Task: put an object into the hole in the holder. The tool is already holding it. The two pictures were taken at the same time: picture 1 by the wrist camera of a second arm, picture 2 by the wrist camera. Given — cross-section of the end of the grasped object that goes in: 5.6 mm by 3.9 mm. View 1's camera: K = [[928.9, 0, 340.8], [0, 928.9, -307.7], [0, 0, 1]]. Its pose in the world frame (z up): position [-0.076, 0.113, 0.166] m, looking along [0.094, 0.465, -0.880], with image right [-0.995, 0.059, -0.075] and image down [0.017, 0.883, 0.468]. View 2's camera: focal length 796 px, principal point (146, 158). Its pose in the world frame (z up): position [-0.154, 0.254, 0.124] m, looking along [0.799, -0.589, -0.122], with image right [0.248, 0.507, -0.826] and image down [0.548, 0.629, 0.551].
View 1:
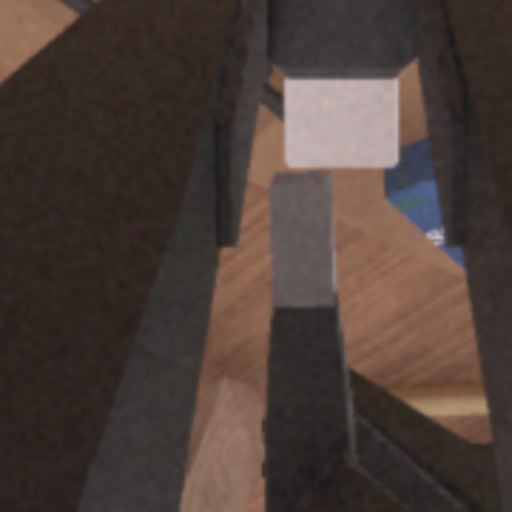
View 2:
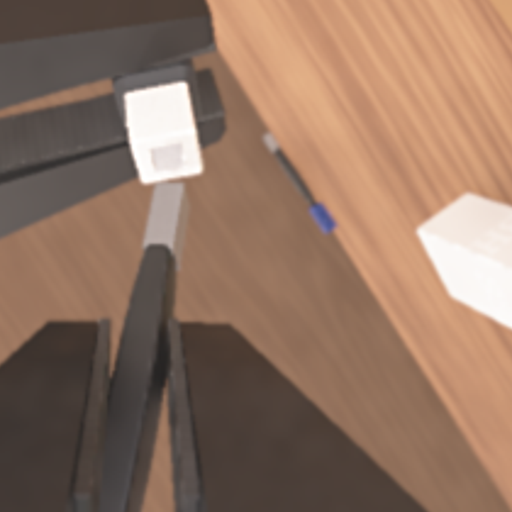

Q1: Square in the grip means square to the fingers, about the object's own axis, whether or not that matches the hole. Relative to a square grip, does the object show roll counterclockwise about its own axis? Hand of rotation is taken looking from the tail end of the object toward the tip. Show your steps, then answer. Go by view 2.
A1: Across its tip, its midline runs from (159, 192) to (187, 193)
Square in the fingers, that would run from (159, 191) to (187, 195)
So it's rolled about 12° counterclockwise
Final answer: Yes

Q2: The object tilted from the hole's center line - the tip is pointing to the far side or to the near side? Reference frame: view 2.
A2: Far side

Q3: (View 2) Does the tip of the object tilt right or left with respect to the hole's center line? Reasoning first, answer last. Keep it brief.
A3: Tip at (173, 193)
30 mm back along its center line: (134, 408)
If it were straight, that would be at (208, 411)
The difference has a component of 72.9 px left
At about 8.64 px/mm, that's 72.9 / 8.64 = 8.4 mm
Its tail end leans asin(8.4 / 30) = 16° that way, so its tip points right
Final answer: Right

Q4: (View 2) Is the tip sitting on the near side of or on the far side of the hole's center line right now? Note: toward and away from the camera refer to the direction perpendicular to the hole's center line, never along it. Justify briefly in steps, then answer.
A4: View 2: tip at (173, 193), hole at (168, 158)
View 1: tip at (300, 176), hole at (341, 142)
Let g be the gap along the axis, d the offset away from view 2's camera, and s the offset to the right in view 2
s ≈ -0.1 mm
In view 2 it looks 4.8 mm out along the axis: 0.83 g + 0.56 d = 4.8
In view 1 it looks -3.8 mm across the axis (right is positive): -1.0 d - 0.04 s = -3.8
Solving: g = 3.2 mm, d = 3.8 mm
Final answer: Far side

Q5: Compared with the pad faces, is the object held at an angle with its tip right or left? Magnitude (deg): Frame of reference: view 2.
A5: Right, 9°

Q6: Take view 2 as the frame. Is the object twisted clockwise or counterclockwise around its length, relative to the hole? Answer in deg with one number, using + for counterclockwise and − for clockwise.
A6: 2
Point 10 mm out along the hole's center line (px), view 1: (341, 244)
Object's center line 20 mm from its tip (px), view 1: (309, 418)
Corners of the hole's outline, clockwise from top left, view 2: (149, 149), (181, 143), (186, 167), (155, 173)
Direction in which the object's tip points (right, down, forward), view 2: [0.17, -0.81, 0.57]
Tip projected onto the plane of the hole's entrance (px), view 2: (170, 174)
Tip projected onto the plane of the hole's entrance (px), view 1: (300, 144)

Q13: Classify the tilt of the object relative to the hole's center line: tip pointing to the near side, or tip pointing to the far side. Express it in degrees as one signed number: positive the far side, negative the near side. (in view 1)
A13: 16

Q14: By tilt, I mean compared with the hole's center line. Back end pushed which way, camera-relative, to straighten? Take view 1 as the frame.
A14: Away from the camera.

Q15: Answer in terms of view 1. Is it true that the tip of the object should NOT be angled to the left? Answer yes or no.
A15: yes

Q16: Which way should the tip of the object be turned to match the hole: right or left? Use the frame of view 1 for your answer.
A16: Right
